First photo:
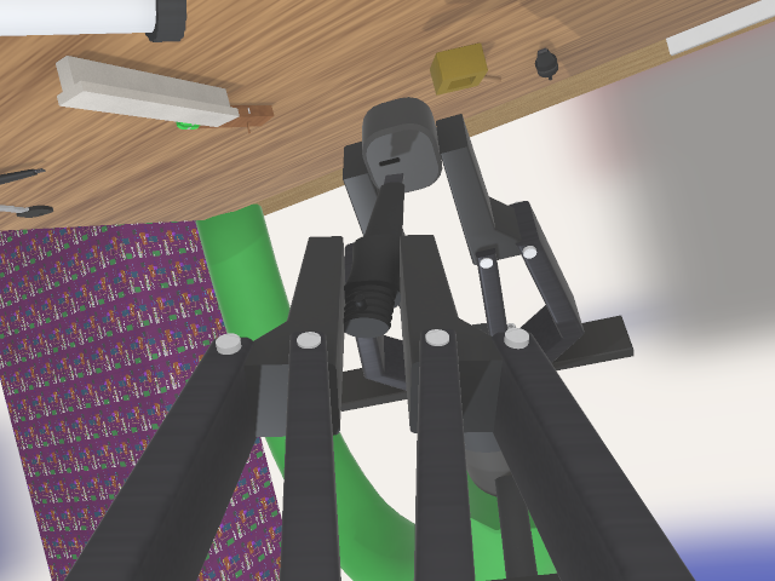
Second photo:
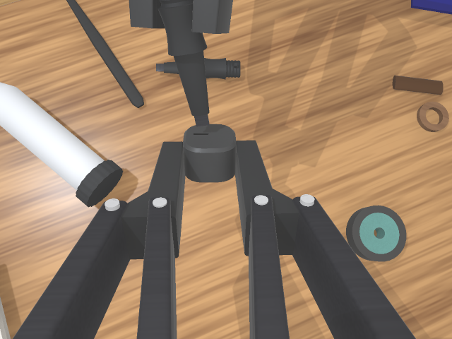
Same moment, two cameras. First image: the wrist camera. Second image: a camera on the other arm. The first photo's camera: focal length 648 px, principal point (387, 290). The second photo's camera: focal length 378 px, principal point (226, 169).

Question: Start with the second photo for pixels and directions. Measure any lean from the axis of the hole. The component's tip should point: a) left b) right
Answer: a

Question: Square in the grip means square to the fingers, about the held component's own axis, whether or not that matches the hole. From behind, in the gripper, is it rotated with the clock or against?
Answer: against

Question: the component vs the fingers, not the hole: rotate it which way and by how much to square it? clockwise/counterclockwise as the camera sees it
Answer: clockwise, 15°

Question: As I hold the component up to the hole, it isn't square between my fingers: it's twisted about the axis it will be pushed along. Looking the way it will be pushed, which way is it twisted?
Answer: Counterclockwise

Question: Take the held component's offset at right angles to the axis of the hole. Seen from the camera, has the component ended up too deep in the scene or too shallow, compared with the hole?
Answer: Too shallow

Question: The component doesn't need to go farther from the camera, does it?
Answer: Yes, it does.

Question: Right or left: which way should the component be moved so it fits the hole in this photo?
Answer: left

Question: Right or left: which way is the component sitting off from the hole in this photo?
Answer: right
